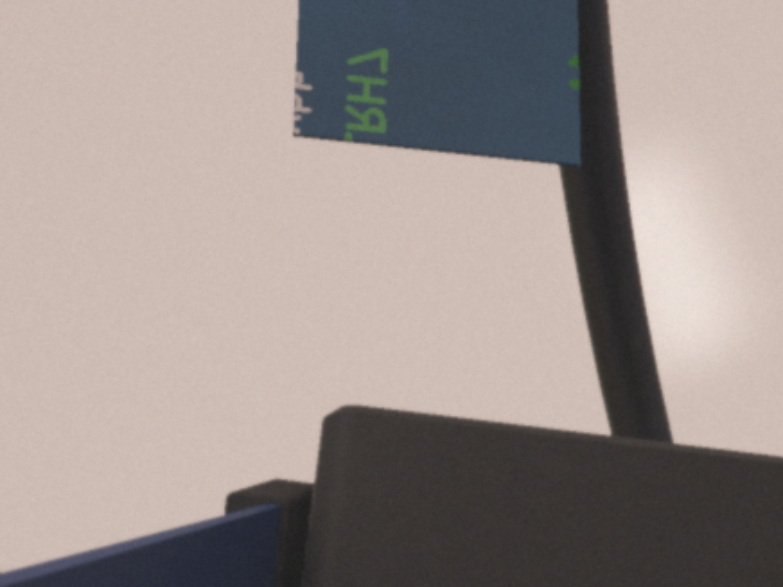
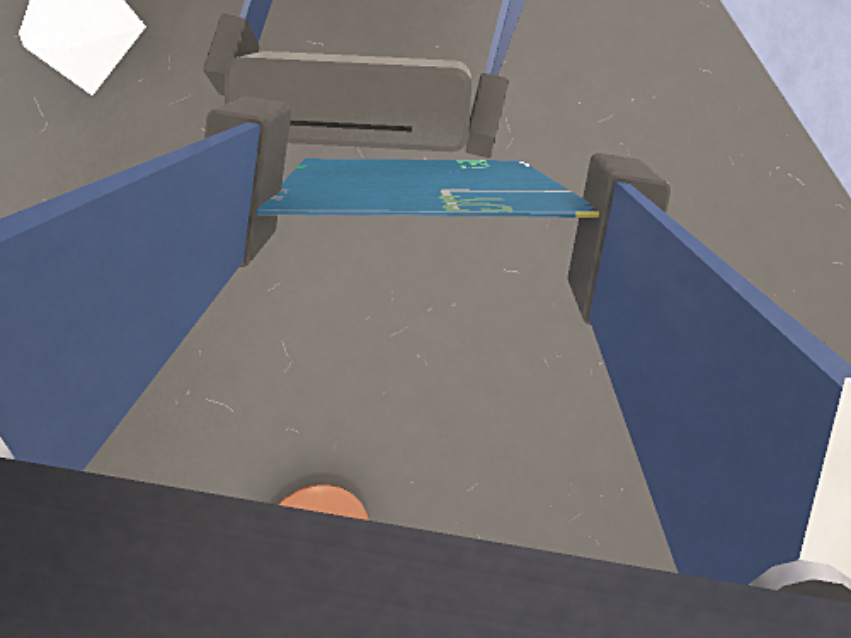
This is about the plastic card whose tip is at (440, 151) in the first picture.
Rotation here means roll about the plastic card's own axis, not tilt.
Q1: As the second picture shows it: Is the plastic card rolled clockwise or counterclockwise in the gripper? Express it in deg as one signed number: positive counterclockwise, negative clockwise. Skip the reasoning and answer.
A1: 8
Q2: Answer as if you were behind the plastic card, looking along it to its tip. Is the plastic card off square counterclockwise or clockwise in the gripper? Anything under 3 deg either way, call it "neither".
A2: Counterclockwise
